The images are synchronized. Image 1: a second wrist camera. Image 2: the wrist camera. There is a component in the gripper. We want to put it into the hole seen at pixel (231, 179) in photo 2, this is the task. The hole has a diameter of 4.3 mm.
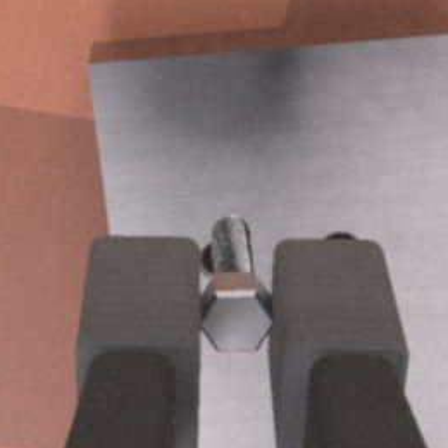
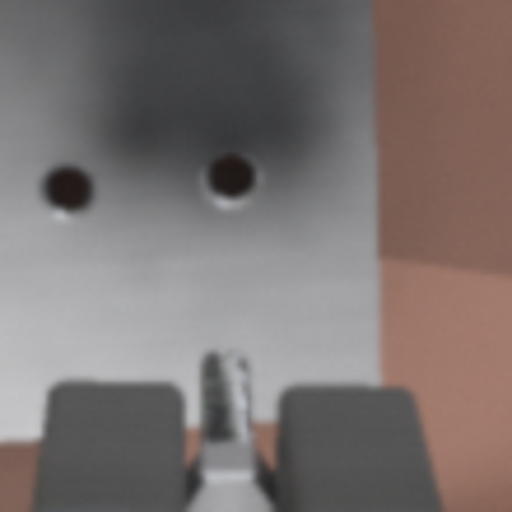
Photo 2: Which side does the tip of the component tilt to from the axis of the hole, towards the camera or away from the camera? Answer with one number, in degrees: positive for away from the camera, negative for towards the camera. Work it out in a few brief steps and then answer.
If it were straight, the component would be seen about 32° from end-on
It's seen about 33° from end-on
Its tail end leans 33 - 32 = 1° away from the camera, so its tip points towards the camera
So: -1

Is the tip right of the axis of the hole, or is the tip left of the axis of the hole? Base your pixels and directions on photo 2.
Left

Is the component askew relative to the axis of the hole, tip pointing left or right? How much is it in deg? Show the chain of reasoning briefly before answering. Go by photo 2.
Tip at x=223, y=366
10 mm back along its center line: x=226, y=438
If it were straight, that would be at x=227, y=437
The difference has a component of 0.7 px left
At about 13.25 px/mm, that's 0.7 / 13.25 = 0.1 mm
Its tail end leans asin(0.1 / 10) = 1° that way, so its tip points right
So: Right, 1 deg

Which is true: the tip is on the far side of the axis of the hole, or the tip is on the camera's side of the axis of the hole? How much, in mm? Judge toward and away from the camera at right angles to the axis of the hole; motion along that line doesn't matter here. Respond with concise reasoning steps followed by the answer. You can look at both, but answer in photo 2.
Photo 2: tip at x=223, y=366, hole at x=231, y=179
Photo 1: tip at x=230, y=231, hole at x=219, y=261
Let g be the gap along the axis, d the offset away from photo 2's camera, and s the offset to the right in photo 2
s ≈ -1.5 mm
In photo 2 it looks 14.8 mm out along the axis: 0.43 g + 0.9 d + 0.01 s = 14.8
In photo 1 it looks -3.0 mm out along the axis: 0.47 g - 0.88 d + 0.03 s = -3.0
Solving: g = 12.9 mm, d = 10.3 mm
So: Far side, 10.3 mm
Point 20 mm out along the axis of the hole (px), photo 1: x=223, y=353
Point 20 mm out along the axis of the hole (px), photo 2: x=239, y=297
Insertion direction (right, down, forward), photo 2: [-0.01, -0.56, 0.83]
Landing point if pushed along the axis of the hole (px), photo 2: x=219, y=286
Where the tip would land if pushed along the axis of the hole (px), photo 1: x=228, y=179
